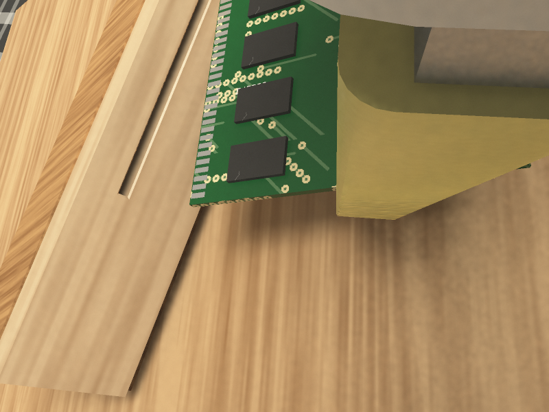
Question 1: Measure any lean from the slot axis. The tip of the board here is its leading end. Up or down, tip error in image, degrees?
Down 13°
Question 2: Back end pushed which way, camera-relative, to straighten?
Toward the camera.
